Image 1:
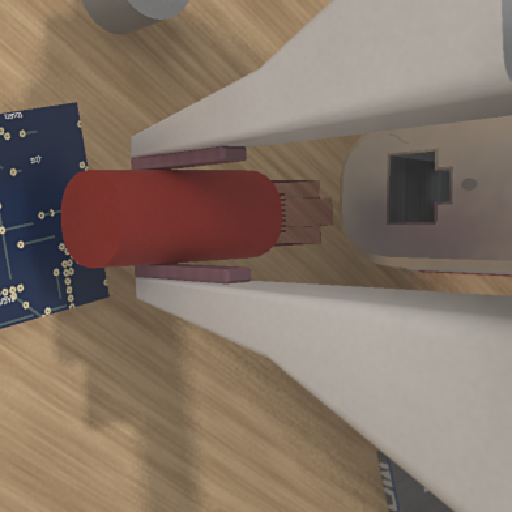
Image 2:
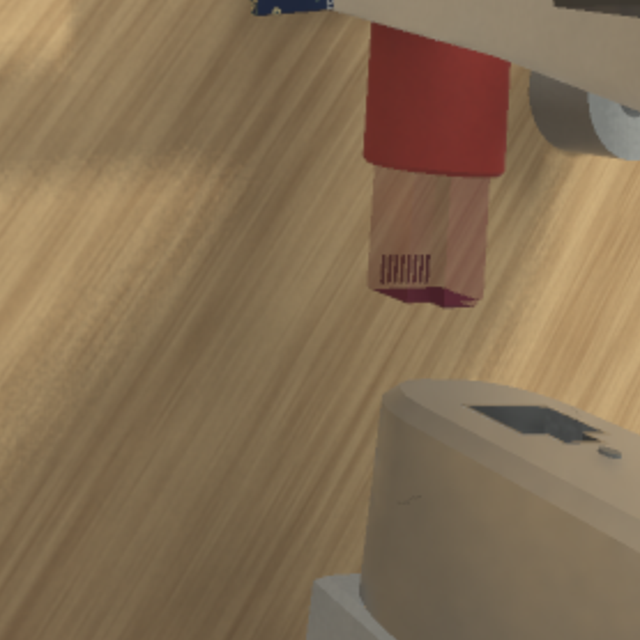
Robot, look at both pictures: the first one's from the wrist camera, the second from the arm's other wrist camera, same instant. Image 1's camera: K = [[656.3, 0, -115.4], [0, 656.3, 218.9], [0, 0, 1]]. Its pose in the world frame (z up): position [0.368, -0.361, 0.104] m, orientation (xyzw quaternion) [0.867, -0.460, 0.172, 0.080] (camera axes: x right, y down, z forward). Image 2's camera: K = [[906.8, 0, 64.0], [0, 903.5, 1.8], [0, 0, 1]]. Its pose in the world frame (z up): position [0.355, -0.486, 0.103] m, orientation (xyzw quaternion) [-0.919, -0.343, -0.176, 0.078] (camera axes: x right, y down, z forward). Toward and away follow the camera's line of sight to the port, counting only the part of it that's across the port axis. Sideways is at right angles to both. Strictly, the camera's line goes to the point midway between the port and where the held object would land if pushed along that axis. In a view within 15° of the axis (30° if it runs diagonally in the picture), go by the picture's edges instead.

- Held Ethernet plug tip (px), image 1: (303, 212)
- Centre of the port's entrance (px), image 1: (411, 187)
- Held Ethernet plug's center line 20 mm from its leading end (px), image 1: (226, 214)
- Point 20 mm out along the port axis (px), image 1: (334, 179)
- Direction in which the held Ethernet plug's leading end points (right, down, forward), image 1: [0.93, -0.03, 0.38]
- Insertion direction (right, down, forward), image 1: [0.93, 0.05, 0.37]
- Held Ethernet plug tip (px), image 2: (424, 294)
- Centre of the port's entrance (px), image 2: (534, 419)
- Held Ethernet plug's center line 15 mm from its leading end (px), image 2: (431, 168)
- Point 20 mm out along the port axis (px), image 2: (554, 232)
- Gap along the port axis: 9.5 mm
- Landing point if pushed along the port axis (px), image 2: (415, 376)
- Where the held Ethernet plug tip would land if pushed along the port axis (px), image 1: (337, 215)
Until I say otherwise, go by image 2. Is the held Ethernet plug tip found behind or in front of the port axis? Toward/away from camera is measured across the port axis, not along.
Behind
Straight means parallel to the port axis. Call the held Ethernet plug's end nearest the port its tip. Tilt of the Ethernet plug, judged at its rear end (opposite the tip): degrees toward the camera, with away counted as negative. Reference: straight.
3.5°
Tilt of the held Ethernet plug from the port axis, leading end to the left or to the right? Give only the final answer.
Right
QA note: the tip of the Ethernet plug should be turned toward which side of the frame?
Left
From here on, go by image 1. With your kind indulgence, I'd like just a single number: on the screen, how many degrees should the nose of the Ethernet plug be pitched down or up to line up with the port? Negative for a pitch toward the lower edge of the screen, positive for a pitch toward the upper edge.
-4.4°
